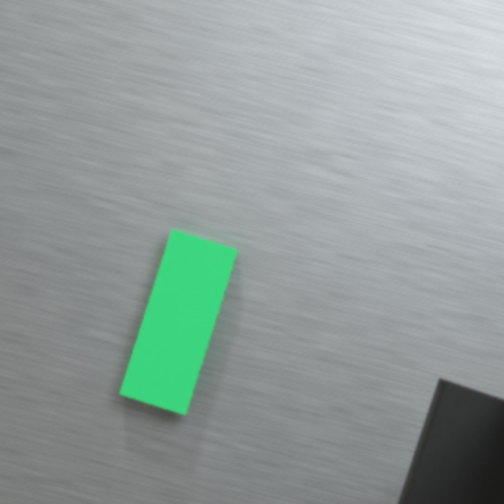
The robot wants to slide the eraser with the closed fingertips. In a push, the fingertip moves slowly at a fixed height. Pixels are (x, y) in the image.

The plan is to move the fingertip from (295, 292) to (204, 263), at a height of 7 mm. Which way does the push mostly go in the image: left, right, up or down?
left

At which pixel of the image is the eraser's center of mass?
(179, 321)

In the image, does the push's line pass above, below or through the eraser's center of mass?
Above it

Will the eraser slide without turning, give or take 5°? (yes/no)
no
